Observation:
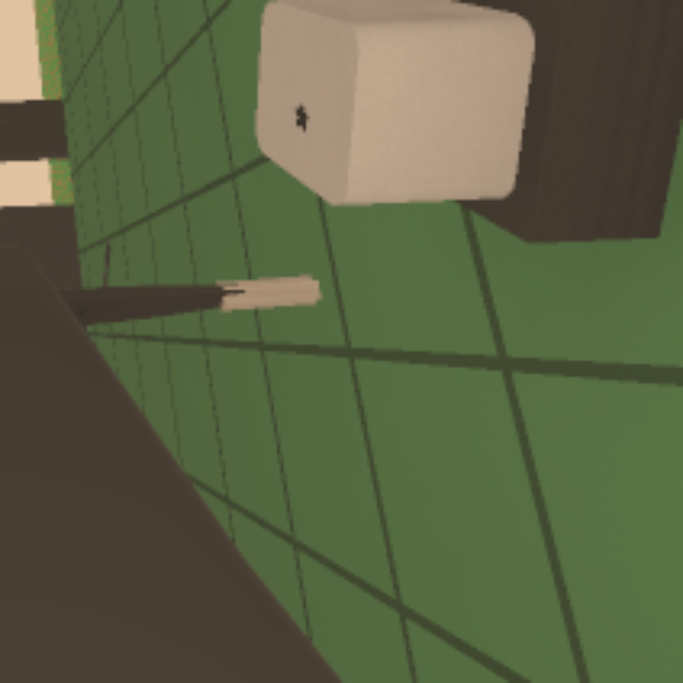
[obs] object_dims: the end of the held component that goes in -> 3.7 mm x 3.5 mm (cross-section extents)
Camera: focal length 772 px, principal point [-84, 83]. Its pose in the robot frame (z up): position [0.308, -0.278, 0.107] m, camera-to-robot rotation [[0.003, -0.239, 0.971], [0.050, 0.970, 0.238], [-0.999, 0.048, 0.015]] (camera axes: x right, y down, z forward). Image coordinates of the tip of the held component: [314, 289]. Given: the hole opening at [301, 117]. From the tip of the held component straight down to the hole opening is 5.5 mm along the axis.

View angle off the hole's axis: 64 degrees
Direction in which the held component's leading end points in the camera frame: [1.00, -0.08, -0.01]
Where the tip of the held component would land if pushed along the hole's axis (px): [355, 287]
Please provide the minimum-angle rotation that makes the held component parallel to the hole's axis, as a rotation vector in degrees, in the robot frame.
[2, 1, 0]
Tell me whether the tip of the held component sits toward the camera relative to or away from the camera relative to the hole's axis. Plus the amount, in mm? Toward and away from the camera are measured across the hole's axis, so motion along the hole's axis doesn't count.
9 mm toward
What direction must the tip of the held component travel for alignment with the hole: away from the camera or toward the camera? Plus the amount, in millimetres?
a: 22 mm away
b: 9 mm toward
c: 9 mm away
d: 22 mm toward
c
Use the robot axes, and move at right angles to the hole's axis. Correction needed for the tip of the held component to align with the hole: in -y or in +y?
-y
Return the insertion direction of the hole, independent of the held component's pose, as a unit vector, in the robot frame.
[0.00, 0.00, -1.00]
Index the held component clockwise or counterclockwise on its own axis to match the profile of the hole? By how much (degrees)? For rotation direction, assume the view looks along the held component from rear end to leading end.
Can't tell exactly from this view: somewhere between 0 degrees and 53 degrees counterclockwise. A closer look or another angle would help.
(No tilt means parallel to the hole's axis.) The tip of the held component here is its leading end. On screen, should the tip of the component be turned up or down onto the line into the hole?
down
